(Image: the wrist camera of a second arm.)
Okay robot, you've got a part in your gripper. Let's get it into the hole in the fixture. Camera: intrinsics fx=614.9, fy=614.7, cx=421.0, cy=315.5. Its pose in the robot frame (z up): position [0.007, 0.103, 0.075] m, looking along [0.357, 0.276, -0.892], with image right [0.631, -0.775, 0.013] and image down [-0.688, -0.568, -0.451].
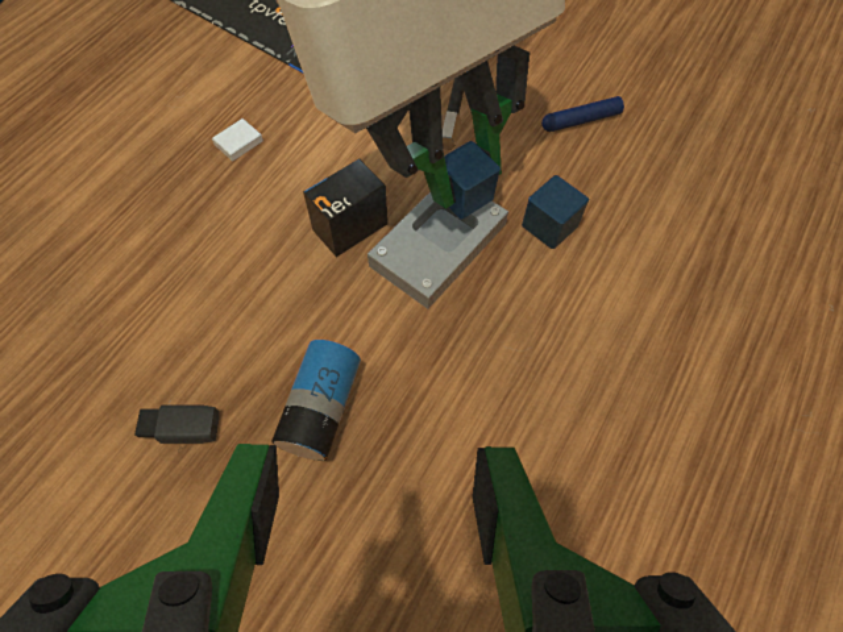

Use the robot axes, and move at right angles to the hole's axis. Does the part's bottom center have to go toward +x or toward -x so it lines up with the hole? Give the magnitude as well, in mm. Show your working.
Move to the right ≈ -8.4 mm, along [0.55, -0.84, 0.00]
Move away from the viewer ≈ -14.3 mm, along [0.84, 0.55, 0.00]
x: -8.4 × 0.55 + -14.3 × 0.84 = -16.6 mm
Answer: 16.6 mm -x
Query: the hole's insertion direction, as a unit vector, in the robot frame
[0.00, 0.00, -1.00]
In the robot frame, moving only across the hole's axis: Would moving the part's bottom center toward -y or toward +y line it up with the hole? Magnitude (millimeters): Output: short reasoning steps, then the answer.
Move to the right ≈ -8.4 mm, along [0.55, -0.84, 0.00]
Move away from the viewer ≈ -14.3 mm, along [0.84, 0.55, 0.00]
y: -8.4 × -0.84 + -14.3 × 0.55 = -0.8 mm
Answer: 0.8 mm -y
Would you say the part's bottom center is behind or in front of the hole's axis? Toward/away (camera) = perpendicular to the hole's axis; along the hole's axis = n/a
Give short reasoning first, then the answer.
Bottom at (464, 195), hole at (445, 223)
Gap along the axis ≈ 7.2 mm
Pushed straight in, it lands at (463, 203)
Its miss has a component of 21.4 px away from the viewer
Scale that way ≈ 1.5 px/mm
Offset = 21.4 / 1.5 = 14.3 mm
Answer: behind
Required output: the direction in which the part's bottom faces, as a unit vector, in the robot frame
[-0.01, 0.01, -1.00]
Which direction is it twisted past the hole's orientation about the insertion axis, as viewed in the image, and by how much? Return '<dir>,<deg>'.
clockwise,13
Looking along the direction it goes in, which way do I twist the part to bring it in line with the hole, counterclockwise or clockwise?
Twist it 13° counterclockwise.
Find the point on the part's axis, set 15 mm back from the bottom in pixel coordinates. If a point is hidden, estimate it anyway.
(466, 177)
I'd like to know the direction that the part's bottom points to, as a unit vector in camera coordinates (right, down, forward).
[-0.03, 0.45, 0.89]
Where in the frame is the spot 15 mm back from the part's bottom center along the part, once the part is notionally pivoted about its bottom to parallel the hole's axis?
(466, 177)
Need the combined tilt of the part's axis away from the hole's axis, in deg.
1
